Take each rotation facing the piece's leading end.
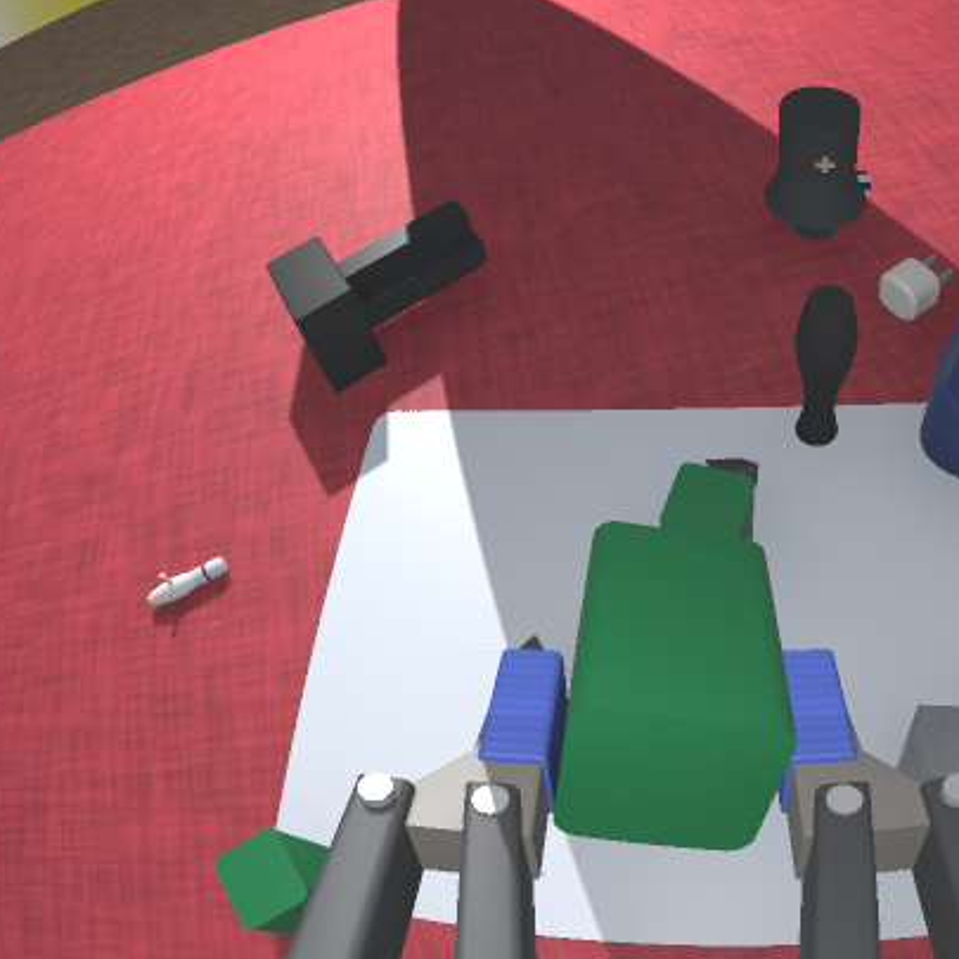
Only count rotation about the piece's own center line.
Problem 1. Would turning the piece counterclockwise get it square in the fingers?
no
